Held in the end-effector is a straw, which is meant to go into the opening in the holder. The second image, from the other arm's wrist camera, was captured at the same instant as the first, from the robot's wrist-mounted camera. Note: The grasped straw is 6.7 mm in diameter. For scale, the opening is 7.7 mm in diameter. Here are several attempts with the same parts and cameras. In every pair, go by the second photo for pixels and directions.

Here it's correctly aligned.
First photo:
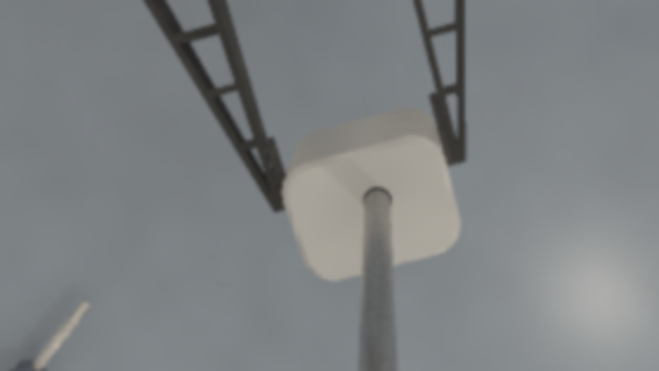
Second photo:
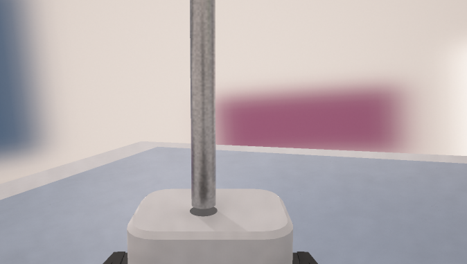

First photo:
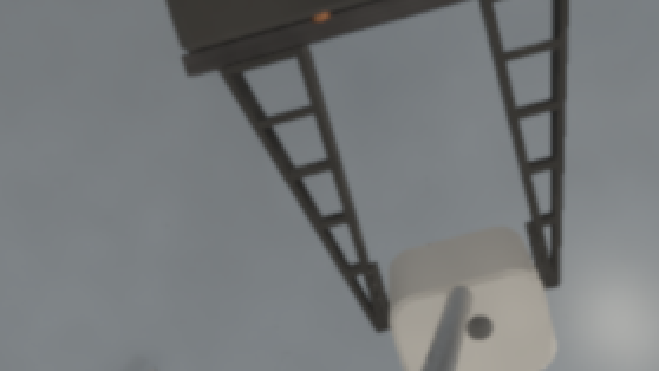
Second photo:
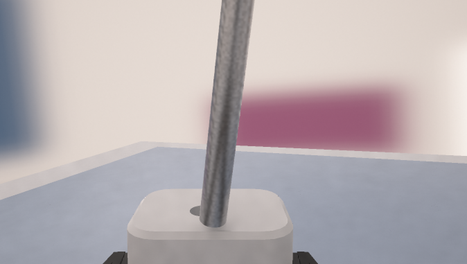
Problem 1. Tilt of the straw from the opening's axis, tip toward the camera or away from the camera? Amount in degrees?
away, 12°
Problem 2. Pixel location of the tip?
(212,218)
